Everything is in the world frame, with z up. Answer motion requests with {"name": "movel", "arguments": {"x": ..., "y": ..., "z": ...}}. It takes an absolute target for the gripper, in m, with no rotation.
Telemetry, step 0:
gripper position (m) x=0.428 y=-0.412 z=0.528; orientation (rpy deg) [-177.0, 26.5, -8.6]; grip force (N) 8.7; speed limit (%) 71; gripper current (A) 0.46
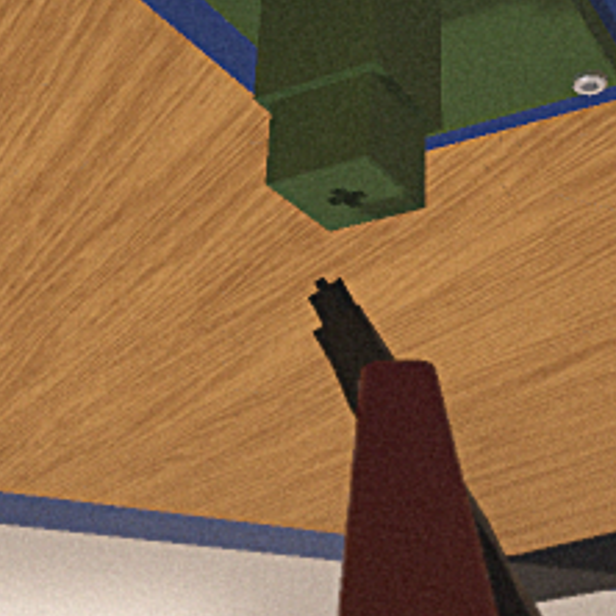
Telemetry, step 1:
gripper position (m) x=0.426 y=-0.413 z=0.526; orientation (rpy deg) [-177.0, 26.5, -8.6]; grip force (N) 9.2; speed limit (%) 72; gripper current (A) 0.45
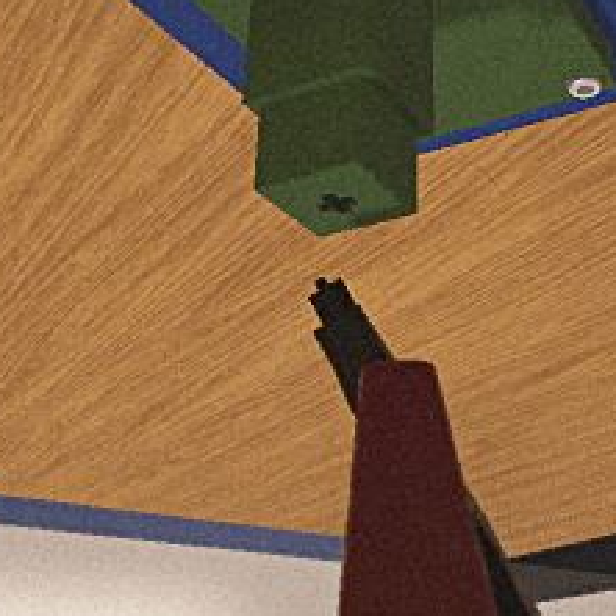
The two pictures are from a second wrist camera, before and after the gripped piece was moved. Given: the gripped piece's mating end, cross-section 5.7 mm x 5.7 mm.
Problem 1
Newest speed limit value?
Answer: 72%

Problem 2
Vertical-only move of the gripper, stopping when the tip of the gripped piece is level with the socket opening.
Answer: {"name": "movel", "arguments": {"x": 0.426, "y": -0.413, "z": 0.513}}

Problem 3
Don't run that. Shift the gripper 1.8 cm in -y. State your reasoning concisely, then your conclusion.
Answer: Now at x=0.426 y=-0.413 z=0.526
Move by x=0.000 y=-0.018 z=0.000
x: 0.426 + 0.000 = 0.426
y: -0.413 - 0.018 = -0.431
z: 0.526 + 0.000 = 0.526
Answer: {"name": "movel", "arguments": {"x": 0.426, "y": -0.431, "z": 0.526}}

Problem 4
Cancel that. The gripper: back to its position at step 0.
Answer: {"name": "movel", "arguments": {"x": 0.428, "y": -0.412, "z": 0.528}}
